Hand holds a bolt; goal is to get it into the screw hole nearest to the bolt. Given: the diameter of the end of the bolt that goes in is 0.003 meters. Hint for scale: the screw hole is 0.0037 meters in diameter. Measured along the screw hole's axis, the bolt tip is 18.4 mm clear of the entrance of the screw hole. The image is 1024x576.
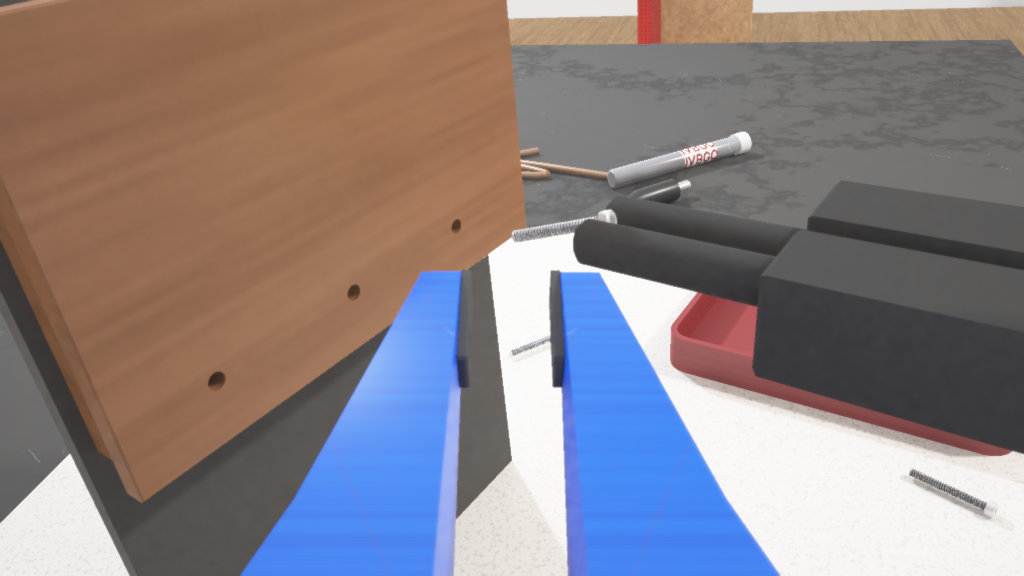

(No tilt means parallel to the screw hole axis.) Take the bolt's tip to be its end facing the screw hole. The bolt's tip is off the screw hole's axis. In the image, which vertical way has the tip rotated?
Down
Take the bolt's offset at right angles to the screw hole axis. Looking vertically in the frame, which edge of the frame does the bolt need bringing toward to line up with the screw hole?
The bottom edge
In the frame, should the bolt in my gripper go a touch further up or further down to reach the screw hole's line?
down
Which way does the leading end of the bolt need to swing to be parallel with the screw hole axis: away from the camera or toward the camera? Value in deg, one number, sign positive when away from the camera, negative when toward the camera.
-2
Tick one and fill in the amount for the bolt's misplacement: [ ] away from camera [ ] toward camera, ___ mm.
Toward camera, 1.5 mm
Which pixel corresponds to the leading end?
(514, 236)
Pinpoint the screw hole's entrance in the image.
(456, 226)
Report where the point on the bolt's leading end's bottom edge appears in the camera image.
(515, 242)
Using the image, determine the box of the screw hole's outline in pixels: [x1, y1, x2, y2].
[451, 219, 461, 233]
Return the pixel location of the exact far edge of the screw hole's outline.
(460, 227)
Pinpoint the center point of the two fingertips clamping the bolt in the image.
(596, 227)
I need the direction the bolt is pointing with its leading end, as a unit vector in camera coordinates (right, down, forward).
[-0.83, 0.11, 0.55]
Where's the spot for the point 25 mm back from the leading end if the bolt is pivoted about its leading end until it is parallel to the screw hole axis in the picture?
(609, 258)
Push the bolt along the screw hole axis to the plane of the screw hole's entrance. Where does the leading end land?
(453, 222)
